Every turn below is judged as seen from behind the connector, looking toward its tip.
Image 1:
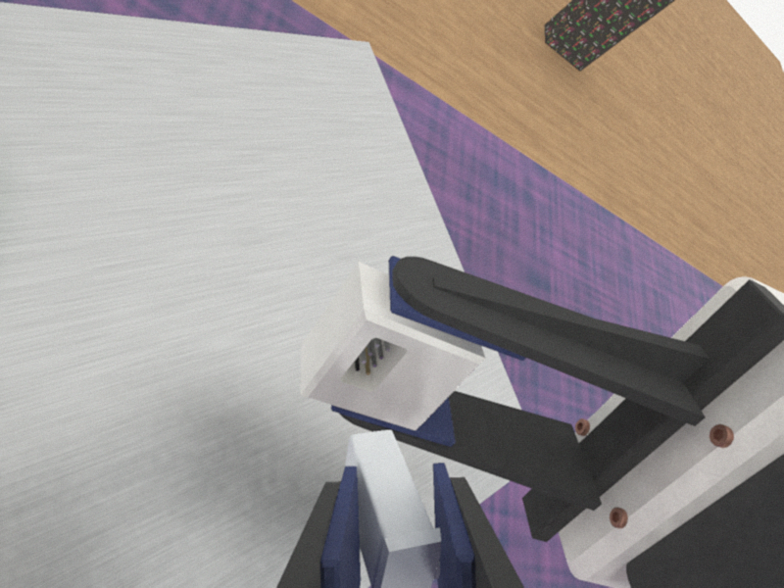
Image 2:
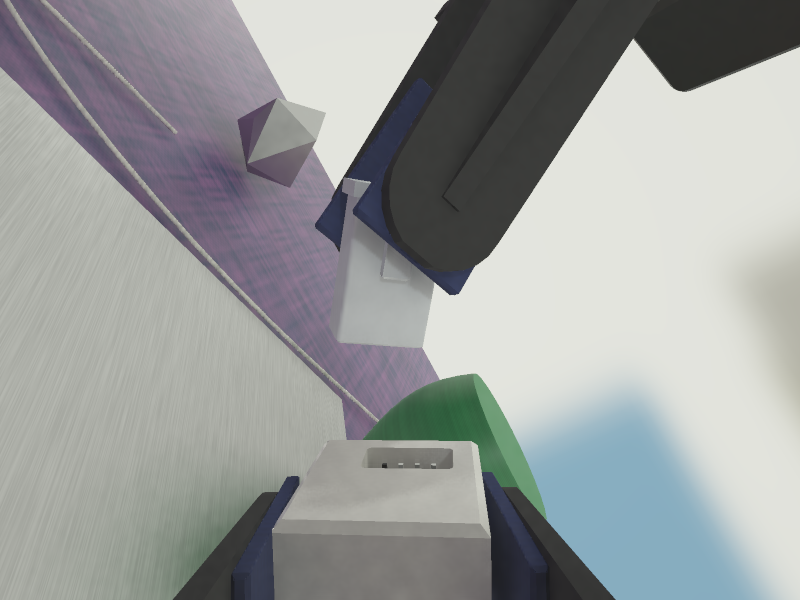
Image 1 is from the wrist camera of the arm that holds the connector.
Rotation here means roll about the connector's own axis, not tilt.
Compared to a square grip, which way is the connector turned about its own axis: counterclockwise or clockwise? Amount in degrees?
clockwise, 10°
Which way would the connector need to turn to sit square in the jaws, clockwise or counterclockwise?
counterclockwise
